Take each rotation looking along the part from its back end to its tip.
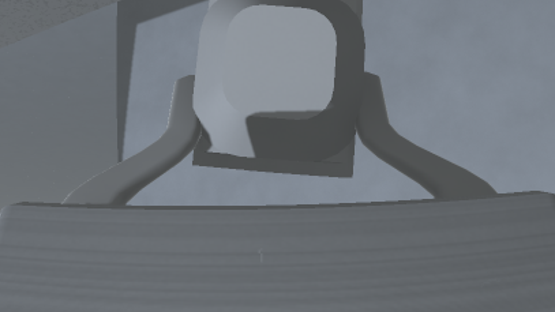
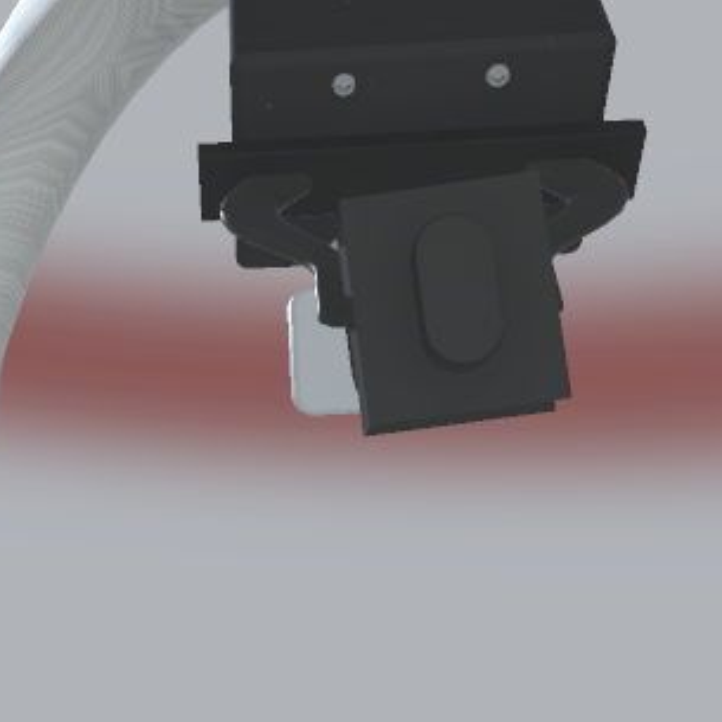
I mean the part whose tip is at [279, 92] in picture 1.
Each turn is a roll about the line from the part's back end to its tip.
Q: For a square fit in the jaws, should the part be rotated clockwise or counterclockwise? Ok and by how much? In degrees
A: counterclockwise, 6 degrees

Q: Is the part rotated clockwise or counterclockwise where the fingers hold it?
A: clockwise
